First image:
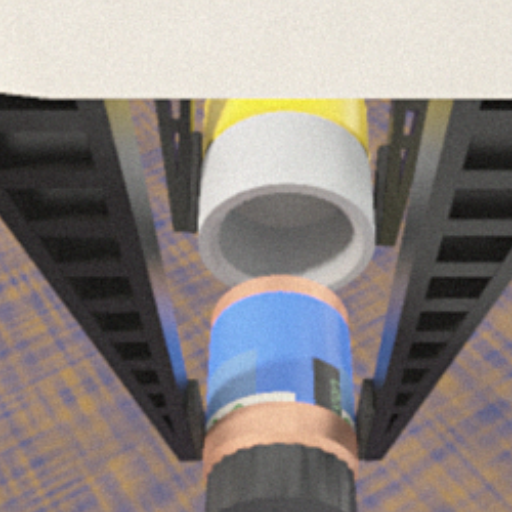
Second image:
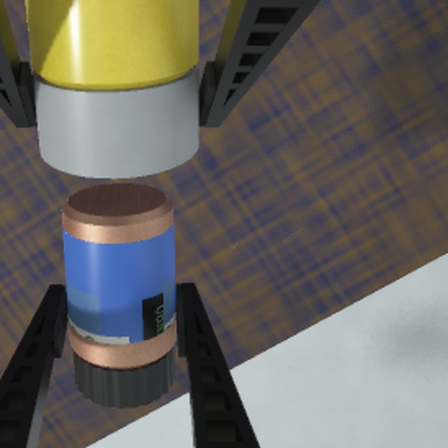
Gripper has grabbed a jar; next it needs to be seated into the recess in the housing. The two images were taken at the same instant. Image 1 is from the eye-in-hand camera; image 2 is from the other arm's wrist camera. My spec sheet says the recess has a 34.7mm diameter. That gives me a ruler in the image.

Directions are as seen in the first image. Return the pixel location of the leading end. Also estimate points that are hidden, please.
(280, 319)
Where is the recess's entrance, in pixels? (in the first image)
(286, 247)
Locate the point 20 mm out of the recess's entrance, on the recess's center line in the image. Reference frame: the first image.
(287, 314)
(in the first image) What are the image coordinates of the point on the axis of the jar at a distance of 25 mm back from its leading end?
(280, 401)
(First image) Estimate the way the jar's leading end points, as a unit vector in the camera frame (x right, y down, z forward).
[-0.01, -0.83, 0.55]
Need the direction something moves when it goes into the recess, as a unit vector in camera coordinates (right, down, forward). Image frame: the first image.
[-0.01, -0.90, 0.43]
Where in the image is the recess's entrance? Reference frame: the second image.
(119, 143)
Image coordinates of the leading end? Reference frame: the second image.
(117, 198)
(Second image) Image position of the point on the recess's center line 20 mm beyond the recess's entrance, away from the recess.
(122, 206)
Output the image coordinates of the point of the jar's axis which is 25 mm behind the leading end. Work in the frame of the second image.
(120, 276)
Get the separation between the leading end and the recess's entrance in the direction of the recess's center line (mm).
19.1
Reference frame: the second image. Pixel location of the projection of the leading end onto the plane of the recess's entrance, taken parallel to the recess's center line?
(114, 139)
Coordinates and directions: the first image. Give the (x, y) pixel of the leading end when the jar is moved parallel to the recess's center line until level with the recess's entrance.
(279, 256)
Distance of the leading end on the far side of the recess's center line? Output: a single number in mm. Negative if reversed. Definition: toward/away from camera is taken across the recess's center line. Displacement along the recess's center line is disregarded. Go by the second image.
3.5
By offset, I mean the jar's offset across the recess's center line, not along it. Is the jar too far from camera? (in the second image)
Yes
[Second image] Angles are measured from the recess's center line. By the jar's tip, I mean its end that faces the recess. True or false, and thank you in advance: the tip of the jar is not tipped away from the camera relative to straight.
False
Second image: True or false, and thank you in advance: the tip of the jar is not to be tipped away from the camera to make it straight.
True
